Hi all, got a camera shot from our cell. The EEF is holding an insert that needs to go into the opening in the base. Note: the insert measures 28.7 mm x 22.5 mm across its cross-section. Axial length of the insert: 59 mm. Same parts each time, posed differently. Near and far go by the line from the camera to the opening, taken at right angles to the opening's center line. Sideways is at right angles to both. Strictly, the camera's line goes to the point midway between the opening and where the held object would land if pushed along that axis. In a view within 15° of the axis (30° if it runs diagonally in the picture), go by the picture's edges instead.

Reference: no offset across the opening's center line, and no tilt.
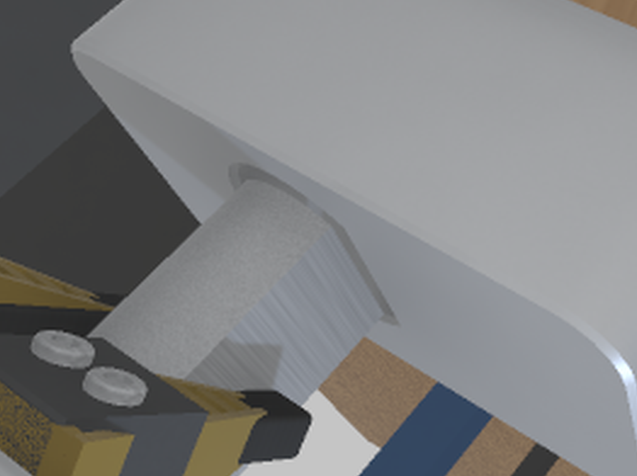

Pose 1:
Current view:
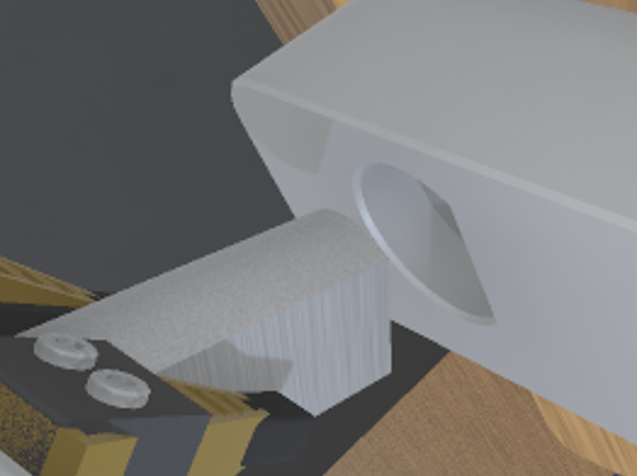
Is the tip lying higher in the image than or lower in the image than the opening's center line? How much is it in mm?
2.2 mm higher
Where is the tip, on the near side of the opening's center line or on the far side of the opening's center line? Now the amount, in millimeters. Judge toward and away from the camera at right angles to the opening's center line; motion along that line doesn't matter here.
1.5 mm to the near side
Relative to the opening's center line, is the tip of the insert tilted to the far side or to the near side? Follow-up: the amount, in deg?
10 deg to the far side
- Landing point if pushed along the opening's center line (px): [422, 235]

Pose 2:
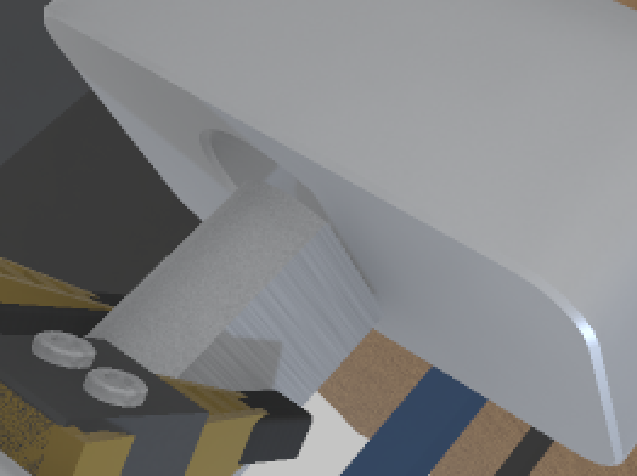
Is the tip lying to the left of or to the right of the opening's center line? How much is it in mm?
6.2 mm right
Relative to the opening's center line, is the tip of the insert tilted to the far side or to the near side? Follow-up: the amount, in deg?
0 deg
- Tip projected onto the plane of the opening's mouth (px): [327, 242]

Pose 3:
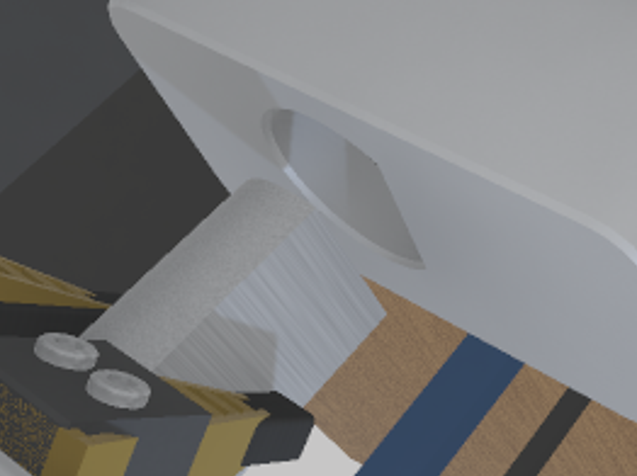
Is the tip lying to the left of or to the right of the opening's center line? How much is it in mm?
2.1 mm right
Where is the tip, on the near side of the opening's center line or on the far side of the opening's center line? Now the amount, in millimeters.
2.3 mm to the near side
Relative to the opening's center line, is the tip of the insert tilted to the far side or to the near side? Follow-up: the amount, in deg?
2 deg to the far side
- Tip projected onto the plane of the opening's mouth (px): [364, 200]

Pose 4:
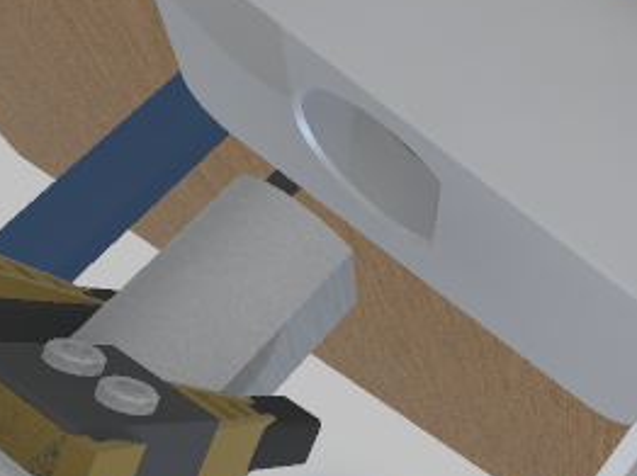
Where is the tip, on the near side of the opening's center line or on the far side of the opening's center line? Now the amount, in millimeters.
0.8 mm to the near side
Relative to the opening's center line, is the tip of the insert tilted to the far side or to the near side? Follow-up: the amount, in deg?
0 deg
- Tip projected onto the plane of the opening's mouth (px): [380, 174]
